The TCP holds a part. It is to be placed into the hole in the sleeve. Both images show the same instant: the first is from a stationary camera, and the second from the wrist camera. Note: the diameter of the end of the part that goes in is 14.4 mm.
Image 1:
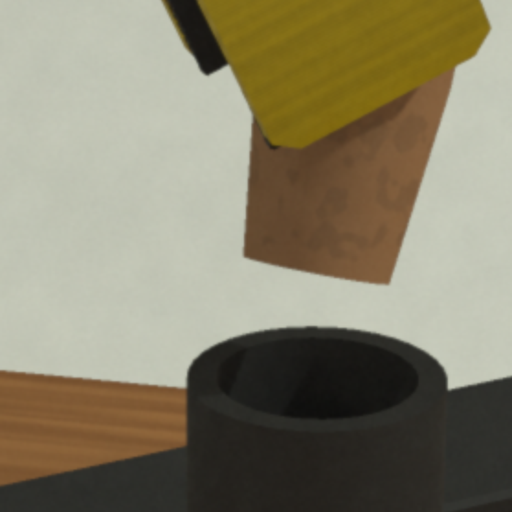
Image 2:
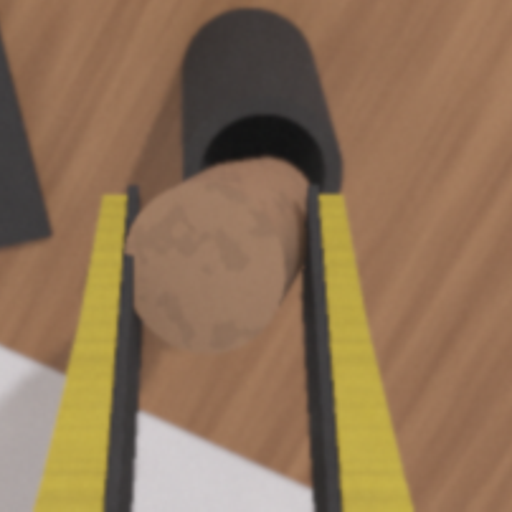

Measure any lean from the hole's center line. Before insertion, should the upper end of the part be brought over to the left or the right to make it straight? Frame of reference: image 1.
left

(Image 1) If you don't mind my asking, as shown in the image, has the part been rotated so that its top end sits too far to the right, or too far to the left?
Its top end sits 10° too far to the right.

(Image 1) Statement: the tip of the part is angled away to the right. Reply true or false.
false

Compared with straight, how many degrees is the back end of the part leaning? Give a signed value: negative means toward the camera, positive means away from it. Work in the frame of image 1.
+19°

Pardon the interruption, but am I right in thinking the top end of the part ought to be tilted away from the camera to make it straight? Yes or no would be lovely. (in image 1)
No

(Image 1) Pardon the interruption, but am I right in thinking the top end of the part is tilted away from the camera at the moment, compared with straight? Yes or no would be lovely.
Yes
